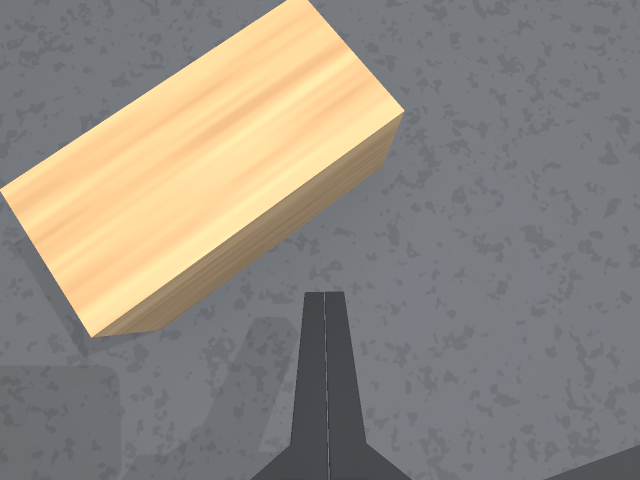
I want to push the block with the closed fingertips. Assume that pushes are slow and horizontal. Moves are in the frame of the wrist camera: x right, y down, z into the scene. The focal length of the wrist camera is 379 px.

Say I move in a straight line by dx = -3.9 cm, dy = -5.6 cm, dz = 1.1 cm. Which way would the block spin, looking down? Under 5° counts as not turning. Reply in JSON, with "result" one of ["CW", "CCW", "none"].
{"result": "CCW"}

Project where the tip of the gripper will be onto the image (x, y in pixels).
(208, 131)

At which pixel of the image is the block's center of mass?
(224, 176)

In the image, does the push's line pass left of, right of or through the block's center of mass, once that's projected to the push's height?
Right of it

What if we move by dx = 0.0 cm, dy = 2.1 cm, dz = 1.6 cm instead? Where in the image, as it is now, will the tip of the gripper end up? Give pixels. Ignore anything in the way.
(324, 358)
